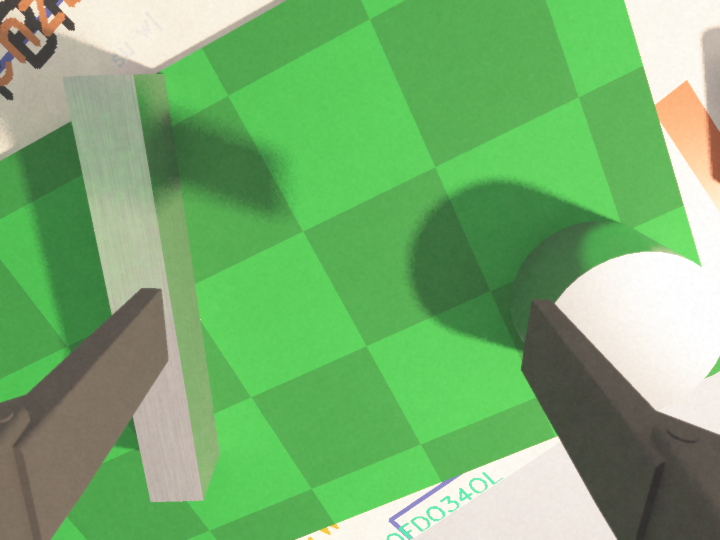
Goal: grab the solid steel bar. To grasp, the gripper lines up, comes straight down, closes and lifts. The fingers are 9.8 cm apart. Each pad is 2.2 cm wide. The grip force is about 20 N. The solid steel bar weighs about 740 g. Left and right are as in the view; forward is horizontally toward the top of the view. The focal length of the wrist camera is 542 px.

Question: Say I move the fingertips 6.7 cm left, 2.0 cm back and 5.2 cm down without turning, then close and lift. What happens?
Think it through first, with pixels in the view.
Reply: Open fingertips: (37, 313) and (302, 320)
Their height above the table: 1.6 cm
Way in: clear.
The fingers overlap it by 1.2 cm from their tips.
Width at the pads: 2.1 cm
Once gripped, the pads press on it head-on.
Weight: about 740 g
Center of mass: (157, 303), 0.5 cm horizontally from the middle of where it's gripped
The pads can hold that.
Answer: It's held firmly, and lifts cleanly.

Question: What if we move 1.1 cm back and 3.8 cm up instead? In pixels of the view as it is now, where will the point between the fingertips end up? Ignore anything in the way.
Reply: (344, 456)

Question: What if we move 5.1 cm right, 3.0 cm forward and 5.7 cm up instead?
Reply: (670, 320)

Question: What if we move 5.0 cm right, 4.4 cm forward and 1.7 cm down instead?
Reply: (529, 157)

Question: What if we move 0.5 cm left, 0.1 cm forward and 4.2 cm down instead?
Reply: (333, 274)

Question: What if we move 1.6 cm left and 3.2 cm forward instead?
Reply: (283, 216)

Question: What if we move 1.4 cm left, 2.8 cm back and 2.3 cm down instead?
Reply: (305, 375)
